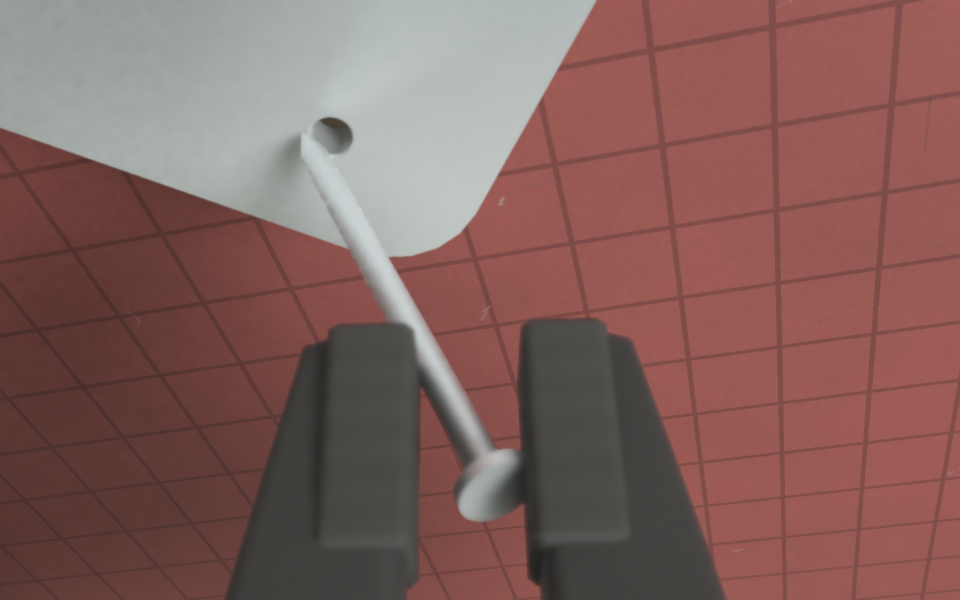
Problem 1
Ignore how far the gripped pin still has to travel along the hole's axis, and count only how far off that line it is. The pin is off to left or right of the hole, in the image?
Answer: Left
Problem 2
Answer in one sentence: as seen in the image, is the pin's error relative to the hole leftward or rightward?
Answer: Its error is leftward.
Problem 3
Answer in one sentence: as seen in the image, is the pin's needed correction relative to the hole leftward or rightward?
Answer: Its needed correction is rightward.
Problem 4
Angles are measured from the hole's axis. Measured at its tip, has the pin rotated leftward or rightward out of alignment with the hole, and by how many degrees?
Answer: Leftward, 21°
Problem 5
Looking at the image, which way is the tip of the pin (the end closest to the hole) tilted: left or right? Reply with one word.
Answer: left
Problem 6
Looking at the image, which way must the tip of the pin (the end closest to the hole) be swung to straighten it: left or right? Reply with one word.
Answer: right
